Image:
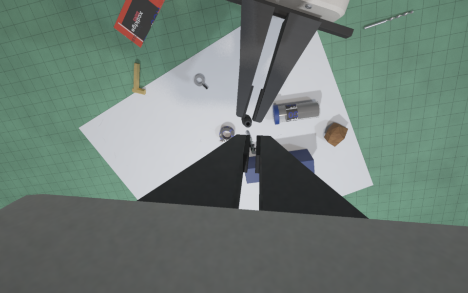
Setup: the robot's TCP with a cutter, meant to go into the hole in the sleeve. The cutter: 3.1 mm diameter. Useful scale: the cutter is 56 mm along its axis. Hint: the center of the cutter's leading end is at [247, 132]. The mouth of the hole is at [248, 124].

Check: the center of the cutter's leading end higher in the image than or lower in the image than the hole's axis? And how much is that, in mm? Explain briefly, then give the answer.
Leading end at [247, 132], hole at [248, 124]
Gap along the axis ≈ 22.5 mm
Pushed straight in, it lands at [245, 127]
Its miss has a component of 3.1 px down in the image
Scale that way ≈ 1.16 px/mm
Offset = 3.1 / 1.16 = 2.7 mm
=> 2.7 mm lower

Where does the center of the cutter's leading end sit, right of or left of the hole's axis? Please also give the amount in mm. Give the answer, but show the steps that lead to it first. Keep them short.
Leading end at [247, 132], hole at [248, 124]
Gap along the axis ≈ 22.5 mm
Pushed straight in, it lands at [245, 127]
Its miss has a component of 2.1 px left
Scale that way ≈ 1.17 px/mm
Offset = 2.1 / 1.17 = 1.8 mm
=> 1.8 mm left

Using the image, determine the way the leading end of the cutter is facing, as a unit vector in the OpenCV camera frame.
[-0.01, -0.25, 0.97]

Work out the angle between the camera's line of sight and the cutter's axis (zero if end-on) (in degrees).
12

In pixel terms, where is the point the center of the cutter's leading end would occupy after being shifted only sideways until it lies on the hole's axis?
[249, 128]

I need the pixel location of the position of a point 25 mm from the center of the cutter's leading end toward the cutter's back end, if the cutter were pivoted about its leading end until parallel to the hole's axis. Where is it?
[249, 139]
